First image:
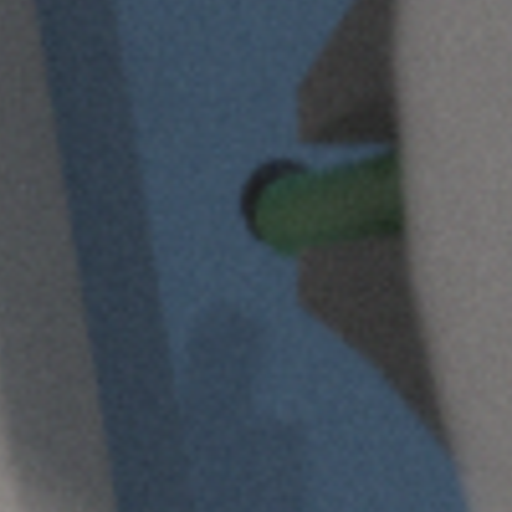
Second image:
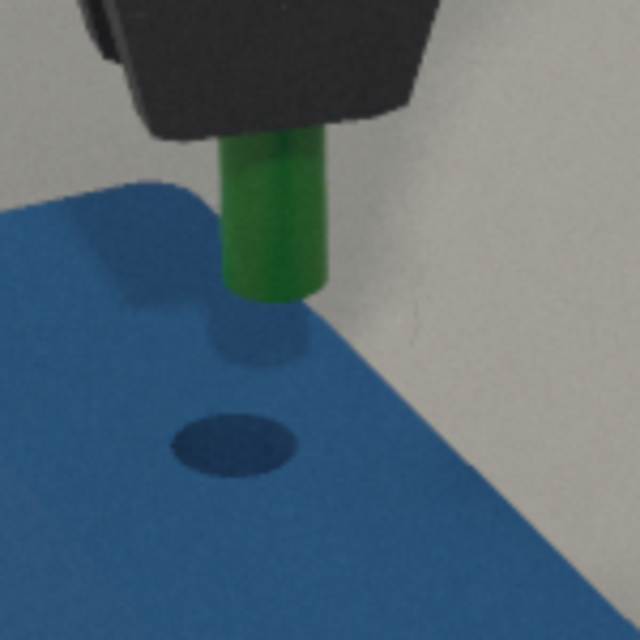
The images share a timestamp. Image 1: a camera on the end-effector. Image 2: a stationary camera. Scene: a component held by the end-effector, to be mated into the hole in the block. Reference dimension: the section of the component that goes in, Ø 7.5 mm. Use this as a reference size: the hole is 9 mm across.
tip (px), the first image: (295, 218)
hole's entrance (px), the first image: (284, 203)
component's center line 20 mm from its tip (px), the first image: (395, 198)
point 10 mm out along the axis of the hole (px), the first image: (323, 198)
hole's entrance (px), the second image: (234, 445)
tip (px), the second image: (275, 275)
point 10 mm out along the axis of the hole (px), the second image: (233, 321)
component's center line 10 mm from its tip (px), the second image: (272, 150)
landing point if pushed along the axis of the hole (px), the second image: (276, 424)
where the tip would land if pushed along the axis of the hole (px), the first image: (248, 222)
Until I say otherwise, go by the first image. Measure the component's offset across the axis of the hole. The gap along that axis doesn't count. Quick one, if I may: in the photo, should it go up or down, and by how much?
Up, 1.4 mm
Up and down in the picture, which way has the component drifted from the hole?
Down
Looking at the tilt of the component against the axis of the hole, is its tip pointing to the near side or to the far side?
near side
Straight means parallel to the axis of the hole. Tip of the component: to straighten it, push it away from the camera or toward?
Away
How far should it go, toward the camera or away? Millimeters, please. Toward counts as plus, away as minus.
-3.9 mm
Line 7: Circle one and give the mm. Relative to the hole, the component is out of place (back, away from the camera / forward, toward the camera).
Forward, toward the camera, 3.9 mm
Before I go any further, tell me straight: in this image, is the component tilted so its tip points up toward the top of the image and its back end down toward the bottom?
No
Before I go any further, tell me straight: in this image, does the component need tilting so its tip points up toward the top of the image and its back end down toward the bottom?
Yes
